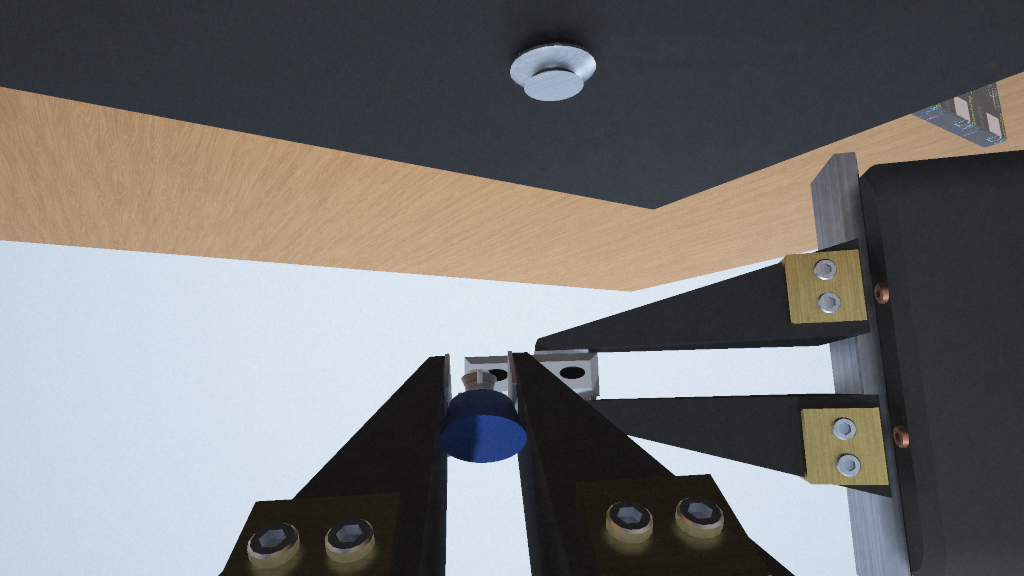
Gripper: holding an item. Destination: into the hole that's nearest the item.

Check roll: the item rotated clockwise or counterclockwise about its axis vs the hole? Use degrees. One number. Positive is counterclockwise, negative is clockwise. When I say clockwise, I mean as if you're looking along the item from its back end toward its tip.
-2
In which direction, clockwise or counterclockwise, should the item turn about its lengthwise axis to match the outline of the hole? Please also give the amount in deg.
counterclockwise, 2 deg
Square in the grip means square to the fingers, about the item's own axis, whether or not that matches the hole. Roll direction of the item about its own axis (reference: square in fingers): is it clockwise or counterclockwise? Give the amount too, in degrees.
clockwise, 2 deg
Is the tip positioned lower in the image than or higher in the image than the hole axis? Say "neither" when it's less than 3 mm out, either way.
neither
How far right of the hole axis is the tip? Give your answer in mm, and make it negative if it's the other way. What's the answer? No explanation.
-4.0
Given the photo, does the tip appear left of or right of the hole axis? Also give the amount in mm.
left, 4.0 mm
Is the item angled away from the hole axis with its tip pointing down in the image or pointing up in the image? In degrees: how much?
up, 14 deg
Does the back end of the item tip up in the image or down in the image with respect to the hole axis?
down
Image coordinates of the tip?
x=478, y=373
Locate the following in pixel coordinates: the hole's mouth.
x=495, y=375
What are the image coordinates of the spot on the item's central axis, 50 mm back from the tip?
x=482, y=429
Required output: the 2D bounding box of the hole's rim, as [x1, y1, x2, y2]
[483, 368, 508, 381]
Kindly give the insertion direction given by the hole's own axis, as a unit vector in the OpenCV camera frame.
[0.11, 0.17, 0.98]
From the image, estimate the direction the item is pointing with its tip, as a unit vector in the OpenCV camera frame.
[-0.07, -0.07, 0.99]
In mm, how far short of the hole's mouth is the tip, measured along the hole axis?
Unclear when looking along the axis: probably 0 to 12 mm. A side view would settle it.
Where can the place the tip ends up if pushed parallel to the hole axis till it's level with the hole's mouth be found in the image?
x=481, y=374
